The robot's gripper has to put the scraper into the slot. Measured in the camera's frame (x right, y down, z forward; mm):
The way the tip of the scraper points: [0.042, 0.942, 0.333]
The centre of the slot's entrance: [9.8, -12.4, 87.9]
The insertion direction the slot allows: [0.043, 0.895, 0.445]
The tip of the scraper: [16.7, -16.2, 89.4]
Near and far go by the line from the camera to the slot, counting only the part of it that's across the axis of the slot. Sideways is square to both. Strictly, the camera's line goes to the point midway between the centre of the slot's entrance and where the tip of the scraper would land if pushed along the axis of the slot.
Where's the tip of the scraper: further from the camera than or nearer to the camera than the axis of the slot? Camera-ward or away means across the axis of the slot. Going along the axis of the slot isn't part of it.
further
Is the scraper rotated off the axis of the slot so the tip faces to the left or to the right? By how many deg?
1° right
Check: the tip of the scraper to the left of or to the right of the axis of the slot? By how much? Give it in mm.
6.5 mm right
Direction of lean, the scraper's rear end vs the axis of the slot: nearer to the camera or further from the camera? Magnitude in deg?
7° further
